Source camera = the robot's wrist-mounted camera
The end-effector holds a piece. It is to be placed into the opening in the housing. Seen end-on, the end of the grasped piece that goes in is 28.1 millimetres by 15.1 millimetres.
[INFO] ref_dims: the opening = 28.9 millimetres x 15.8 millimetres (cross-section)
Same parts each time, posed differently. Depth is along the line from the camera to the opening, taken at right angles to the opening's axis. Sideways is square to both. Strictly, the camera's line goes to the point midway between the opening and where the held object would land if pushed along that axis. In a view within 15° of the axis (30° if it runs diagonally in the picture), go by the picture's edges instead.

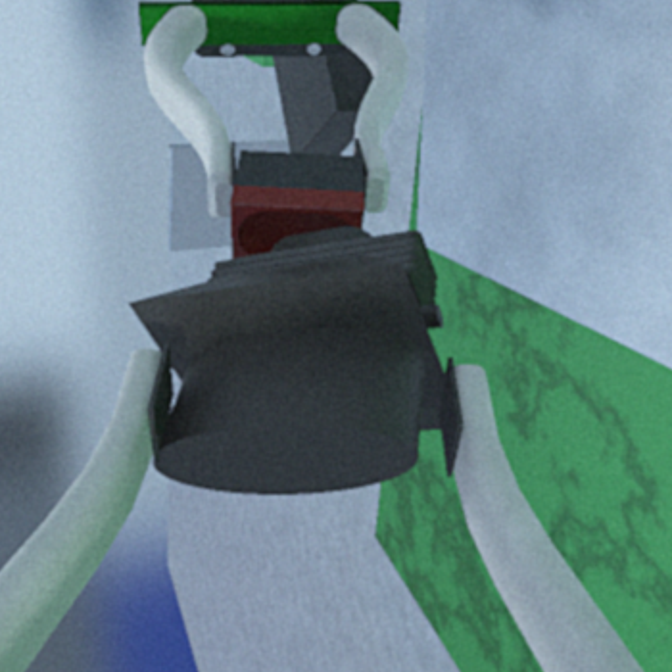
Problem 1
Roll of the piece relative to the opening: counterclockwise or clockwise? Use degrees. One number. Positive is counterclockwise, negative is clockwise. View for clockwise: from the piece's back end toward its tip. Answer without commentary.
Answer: 22
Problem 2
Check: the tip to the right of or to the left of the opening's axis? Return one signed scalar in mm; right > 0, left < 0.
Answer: 8
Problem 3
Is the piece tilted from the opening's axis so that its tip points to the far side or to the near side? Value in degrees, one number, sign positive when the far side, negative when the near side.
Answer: -3
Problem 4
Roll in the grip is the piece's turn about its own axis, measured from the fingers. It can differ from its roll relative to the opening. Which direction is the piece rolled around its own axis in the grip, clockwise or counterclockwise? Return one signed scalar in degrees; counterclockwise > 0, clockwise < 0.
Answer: 23

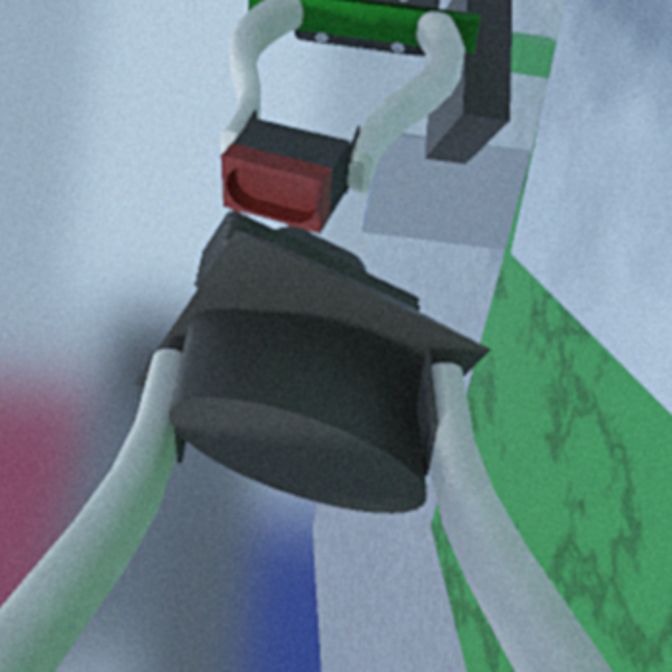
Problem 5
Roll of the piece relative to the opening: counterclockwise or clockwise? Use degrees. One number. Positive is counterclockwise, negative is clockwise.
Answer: -28
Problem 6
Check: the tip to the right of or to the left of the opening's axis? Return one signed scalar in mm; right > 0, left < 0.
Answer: 19
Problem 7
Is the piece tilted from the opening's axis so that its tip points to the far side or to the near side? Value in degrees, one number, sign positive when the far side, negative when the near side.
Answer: 11
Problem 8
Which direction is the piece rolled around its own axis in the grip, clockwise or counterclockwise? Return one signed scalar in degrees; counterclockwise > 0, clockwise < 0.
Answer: -28

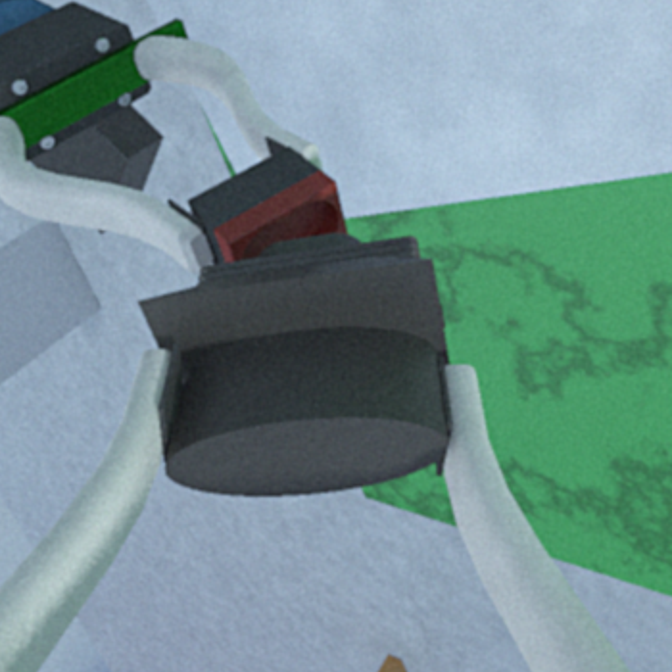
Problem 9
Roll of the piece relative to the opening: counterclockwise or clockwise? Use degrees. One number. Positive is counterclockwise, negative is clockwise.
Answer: 0
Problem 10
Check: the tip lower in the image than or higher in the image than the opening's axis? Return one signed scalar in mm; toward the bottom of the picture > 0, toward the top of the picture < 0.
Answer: 0
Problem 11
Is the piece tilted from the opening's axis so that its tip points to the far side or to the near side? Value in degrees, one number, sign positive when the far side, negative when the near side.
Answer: 18
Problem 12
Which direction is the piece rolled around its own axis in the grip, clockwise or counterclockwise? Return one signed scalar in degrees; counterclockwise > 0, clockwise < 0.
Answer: 14

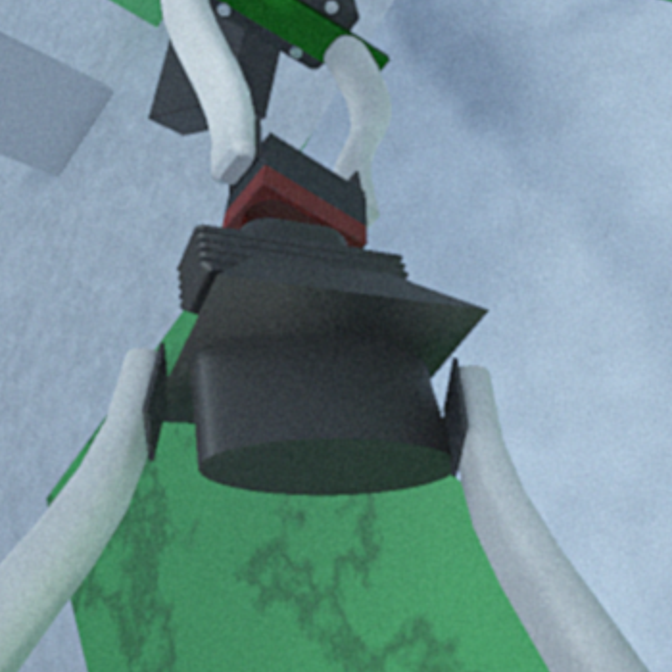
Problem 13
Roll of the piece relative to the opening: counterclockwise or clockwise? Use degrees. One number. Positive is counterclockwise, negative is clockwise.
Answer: 14
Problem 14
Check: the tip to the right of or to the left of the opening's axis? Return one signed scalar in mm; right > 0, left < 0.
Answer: -1
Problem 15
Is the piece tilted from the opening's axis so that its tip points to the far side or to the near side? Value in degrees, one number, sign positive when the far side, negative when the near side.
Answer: -9
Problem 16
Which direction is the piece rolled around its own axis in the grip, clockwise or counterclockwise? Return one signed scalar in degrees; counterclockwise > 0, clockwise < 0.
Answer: -21

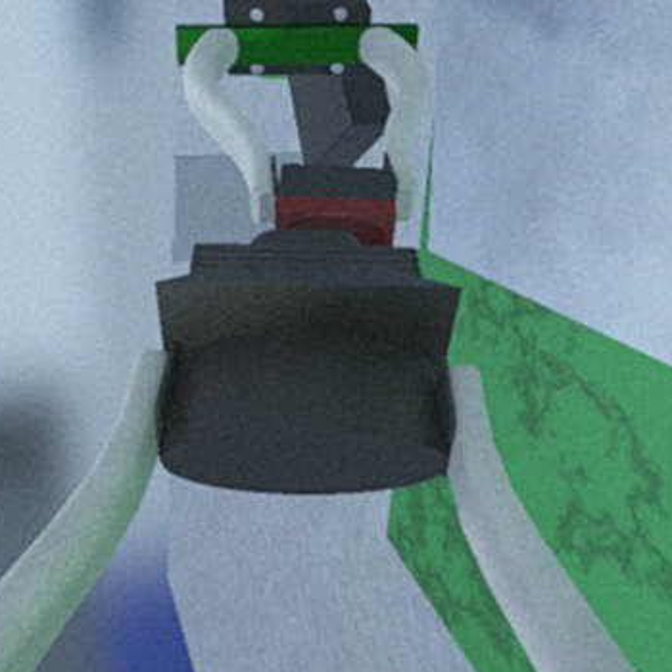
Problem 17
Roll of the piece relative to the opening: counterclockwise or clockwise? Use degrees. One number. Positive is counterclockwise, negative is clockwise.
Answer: 0
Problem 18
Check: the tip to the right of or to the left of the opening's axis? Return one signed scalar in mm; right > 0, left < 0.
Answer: -7
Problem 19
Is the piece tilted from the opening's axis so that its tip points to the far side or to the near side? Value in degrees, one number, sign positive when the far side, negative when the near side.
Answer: -4
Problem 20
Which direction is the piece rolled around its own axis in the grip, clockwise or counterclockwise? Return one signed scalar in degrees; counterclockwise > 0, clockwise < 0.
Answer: 0

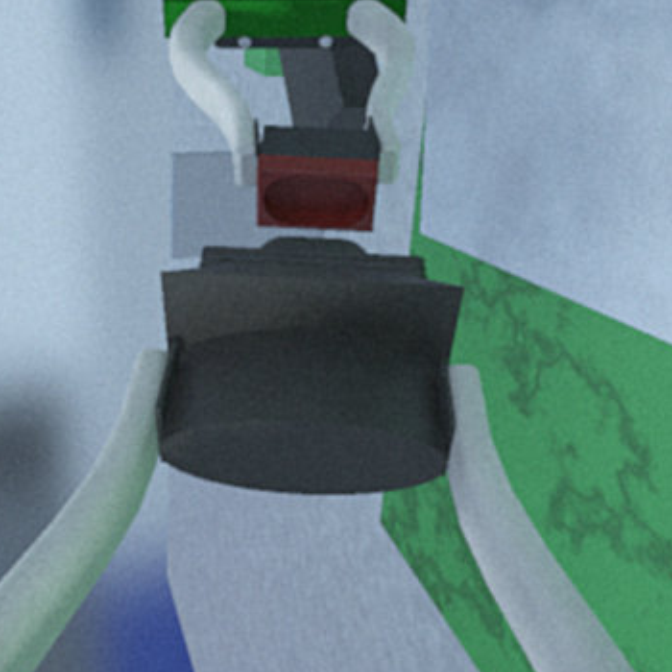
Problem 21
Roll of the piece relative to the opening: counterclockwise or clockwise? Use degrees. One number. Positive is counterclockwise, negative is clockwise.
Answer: 0
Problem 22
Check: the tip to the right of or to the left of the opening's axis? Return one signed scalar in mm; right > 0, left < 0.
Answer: 0
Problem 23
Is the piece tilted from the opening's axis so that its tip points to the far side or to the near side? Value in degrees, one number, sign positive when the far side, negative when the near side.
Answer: 0
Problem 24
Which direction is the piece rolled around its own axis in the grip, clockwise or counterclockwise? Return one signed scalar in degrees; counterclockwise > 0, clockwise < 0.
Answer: 0

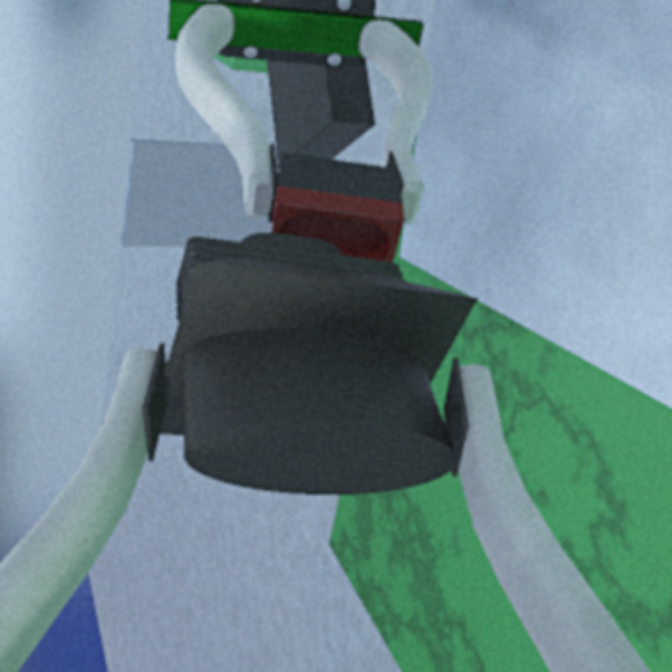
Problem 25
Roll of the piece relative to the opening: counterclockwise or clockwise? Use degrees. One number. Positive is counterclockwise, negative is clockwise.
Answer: -9
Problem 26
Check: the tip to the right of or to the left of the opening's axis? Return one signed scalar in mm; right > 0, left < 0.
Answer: -12
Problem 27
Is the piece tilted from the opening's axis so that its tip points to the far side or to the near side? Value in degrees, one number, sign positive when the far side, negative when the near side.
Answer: -1
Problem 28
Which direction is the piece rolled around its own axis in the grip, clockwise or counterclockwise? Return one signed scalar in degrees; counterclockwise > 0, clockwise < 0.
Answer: -15

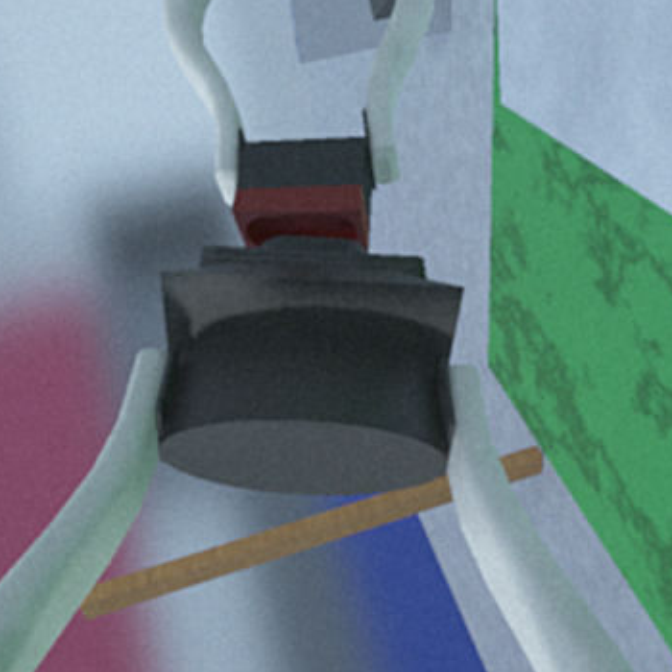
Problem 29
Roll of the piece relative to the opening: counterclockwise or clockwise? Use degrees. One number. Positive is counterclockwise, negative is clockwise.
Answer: -11
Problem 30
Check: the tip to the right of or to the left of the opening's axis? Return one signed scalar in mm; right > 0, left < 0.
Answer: 4
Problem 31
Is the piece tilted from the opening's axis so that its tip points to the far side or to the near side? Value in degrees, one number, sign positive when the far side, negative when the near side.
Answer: 17
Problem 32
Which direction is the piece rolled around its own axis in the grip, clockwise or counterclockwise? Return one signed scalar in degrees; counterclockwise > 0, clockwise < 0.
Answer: 0
